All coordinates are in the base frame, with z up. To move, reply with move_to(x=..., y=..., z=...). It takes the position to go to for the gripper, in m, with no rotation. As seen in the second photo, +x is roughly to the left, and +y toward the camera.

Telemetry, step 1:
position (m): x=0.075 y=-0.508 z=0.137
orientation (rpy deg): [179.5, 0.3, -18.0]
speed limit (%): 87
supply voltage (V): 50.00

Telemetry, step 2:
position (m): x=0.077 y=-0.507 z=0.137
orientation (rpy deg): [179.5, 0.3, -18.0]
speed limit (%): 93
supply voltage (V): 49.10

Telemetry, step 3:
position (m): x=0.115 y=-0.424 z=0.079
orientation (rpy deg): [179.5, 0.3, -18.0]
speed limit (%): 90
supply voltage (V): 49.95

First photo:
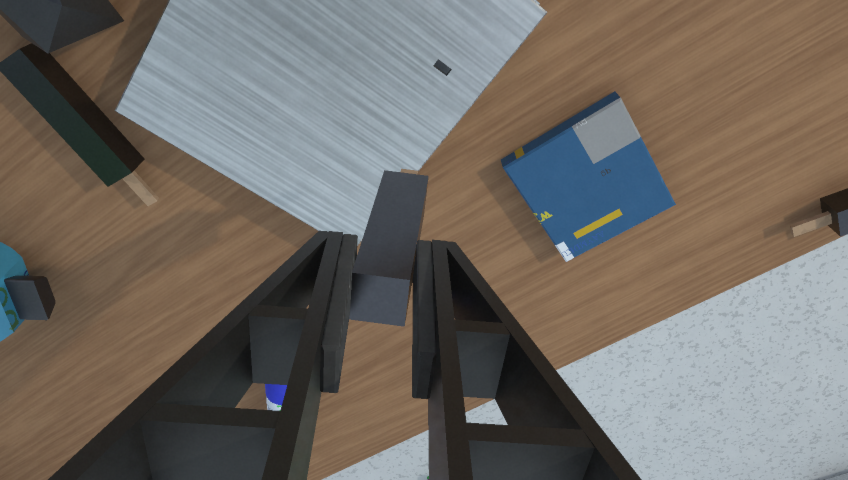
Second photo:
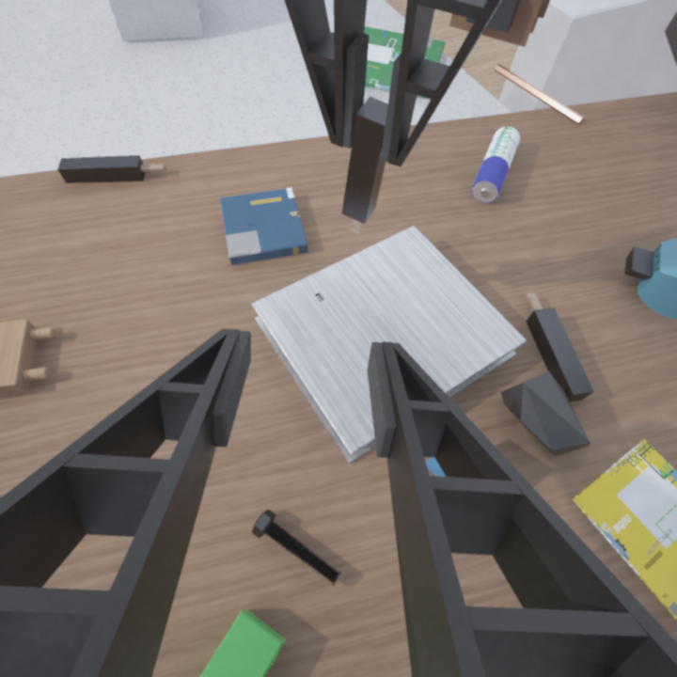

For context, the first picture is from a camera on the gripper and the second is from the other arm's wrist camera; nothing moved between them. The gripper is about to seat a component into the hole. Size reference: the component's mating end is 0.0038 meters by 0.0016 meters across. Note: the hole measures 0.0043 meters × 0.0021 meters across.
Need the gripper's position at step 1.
x=0.075 y=-0.508 z=0.137

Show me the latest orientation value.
[179.5, 0.3, -18.0]

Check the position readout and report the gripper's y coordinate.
-0.424 m
